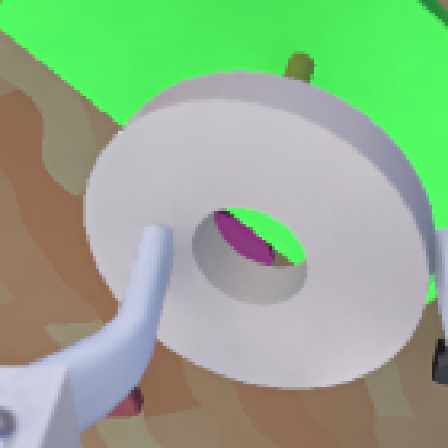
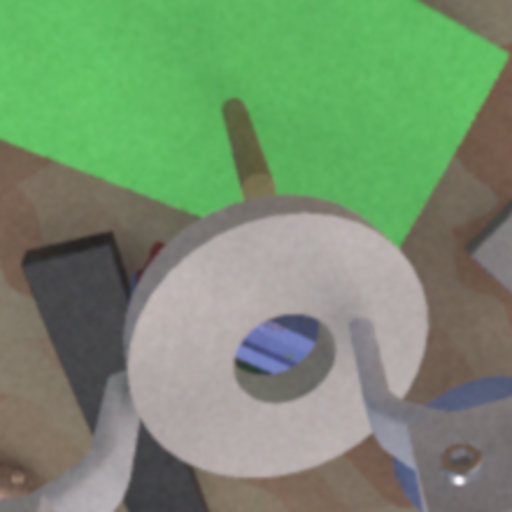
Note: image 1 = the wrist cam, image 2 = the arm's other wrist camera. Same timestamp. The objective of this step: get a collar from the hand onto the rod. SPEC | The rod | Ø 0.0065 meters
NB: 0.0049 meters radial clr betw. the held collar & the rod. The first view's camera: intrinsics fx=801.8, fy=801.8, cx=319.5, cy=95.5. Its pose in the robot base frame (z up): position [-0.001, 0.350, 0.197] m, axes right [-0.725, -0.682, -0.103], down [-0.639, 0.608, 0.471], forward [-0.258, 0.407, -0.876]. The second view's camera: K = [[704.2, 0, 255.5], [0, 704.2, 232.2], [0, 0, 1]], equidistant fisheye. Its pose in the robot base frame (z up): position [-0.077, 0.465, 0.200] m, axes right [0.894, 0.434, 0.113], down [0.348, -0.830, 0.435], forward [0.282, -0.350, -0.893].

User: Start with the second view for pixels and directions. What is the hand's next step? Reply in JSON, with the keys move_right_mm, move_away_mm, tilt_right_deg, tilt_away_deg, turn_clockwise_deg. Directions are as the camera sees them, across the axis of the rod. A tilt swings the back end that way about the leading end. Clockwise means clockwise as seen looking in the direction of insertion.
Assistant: {"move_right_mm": 4.2, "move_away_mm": -14.2, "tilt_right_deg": -8, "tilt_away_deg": 1, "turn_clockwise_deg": 0}
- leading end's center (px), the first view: (267, 221)
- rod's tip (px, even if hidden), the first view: (263, 197)
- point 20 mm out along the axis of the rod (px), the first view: (242, 271)
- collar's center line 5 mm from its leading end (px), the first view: (256, 243)
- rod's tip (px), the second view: (258, 190)
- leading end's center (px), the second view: (271, 333)
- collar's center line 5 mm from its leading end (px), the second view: (280, 349)
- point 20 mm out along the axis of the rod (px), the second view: (273, 238)
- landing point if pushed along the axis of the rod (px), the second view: (254, 261)
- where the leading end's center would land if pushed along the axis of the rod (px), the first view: (290, 132)
